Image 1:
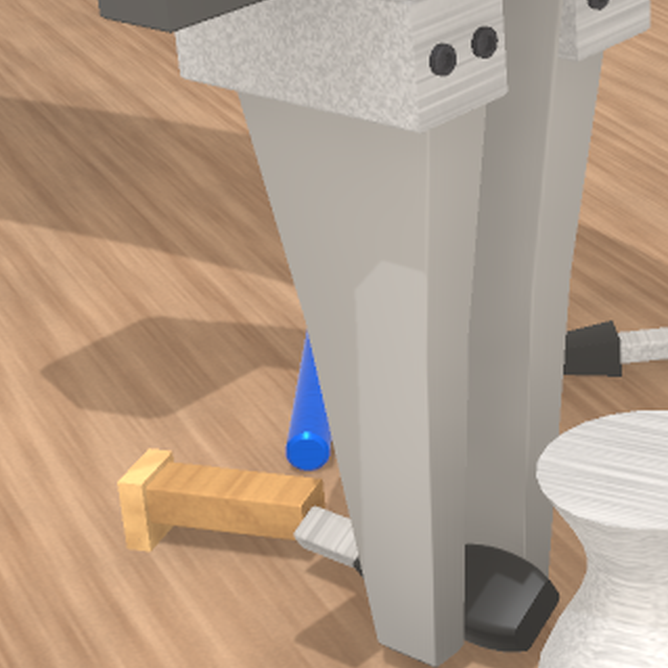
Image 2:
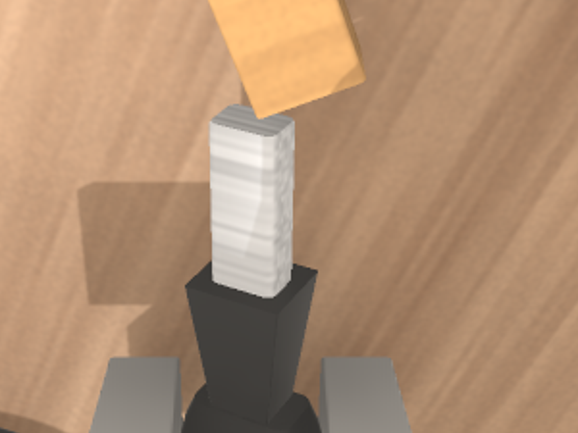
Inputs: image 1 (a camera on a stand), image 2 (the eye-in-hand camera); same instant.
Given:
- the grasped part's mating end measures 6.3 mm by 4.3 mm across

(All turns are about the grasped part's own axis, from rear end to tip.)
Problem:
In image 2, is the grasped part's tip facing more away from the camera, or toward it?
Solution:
toward
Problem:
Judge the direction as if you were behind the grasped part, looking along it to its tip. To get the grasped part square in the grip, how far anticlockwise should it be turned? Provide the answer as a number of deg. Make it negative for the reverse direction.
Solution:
-29
